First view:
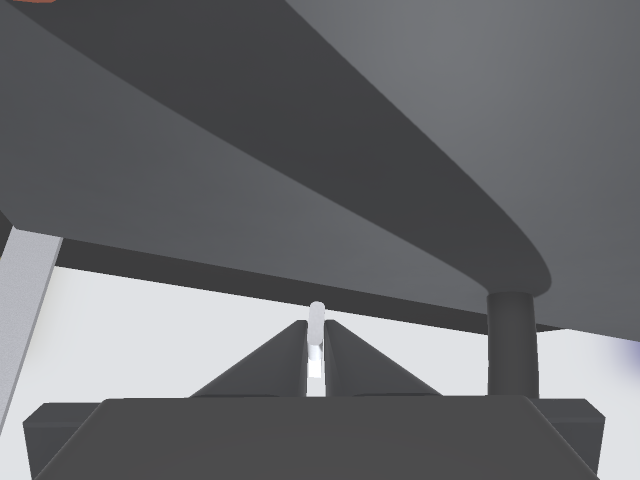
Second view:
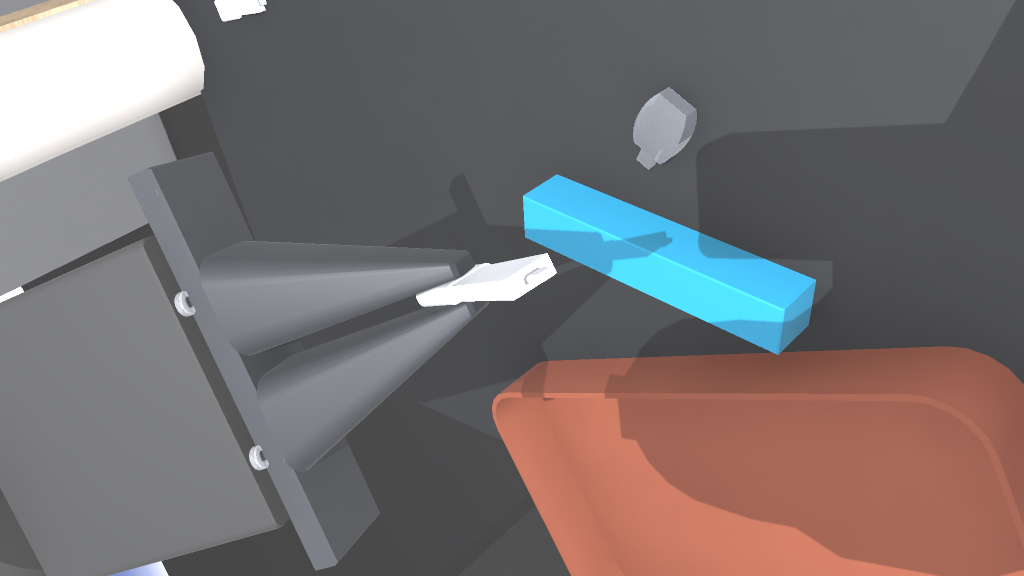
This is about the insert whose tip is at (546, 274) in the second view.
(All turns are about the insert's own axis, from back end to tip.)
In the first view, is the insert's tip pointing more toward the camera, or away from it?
Away
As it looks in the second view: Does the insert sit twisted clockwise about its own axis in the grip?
No
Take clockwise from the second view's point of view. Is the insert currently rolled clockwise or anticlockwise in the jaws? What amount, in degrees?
4.8° anticlockwise
